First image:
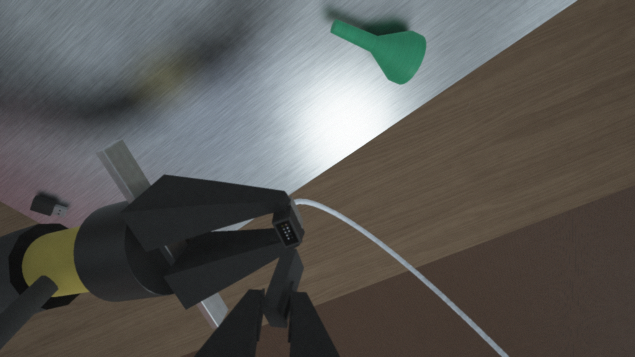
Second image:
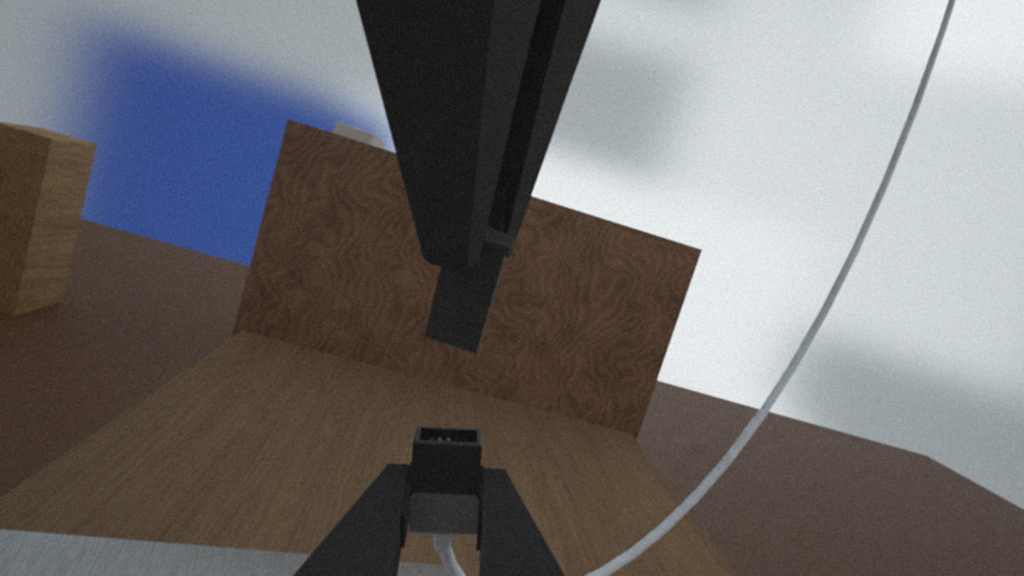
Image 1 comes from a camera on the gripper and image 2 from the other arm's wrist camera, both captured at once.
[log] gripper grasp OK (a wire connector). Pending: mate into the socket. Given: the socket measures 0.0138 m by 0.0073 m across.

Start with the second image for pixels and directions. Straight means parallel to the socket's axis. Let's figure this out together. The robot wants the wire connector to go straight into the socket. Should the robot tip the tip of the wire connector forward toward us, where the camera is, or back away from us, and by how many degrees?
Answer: Forward toward us, 20 degrees.

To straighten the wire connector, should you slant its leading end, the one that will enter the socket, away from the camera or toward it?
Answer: toward

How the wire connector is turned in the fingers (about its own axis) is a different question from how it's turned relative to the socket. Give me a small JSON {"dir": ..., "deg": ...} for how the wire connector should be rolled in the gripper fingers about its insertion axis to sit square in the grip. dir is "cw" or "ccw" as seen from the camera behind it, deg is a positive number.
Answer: {"dir": "cw", "deg": 18}

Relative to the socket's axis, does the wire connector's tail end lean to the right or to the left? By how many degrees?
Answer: Right, 10°

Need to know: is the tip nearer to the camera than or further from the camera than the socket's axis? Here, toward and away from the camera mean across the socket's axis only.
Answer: Further

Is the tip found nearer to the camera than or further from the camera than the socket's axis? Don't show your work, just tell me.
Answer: Further

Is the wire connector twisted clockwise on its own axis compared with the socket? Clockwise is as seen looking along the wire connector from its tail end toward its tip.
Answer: Yes
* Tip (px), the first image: (293,257)
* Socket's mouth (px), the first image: (287,233)
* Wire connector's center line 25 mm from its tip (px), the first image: (276,308)
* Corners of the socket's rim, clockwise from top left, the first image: (274,224), (288,219), (299,241), (285,246)
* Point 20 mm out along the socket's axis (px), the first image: (284,257)
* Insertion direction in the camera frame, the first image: [-0.01, -0.41, 0.91]
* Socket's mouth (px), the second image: (448,435)
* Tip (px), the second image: (453,338)
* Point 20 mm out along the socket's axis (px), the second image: (452,355)
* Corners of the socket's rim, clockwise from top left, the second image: (421,427), (477,430), (476,442), (418,440)
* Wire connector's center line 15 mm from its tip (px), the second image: (467,286)
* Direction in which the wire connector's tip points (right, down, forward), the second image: [-0.25, 0.85, 0.47]
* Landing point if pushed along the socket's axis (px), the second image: (448,427)
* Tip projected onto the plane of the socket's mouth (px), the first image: (295,230)

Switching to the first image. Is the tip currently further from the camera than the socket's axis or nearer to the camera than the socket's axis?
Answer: Nearer

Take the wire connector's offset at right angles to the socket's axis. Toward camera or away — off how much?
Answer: 2.2 mm toward the camera.
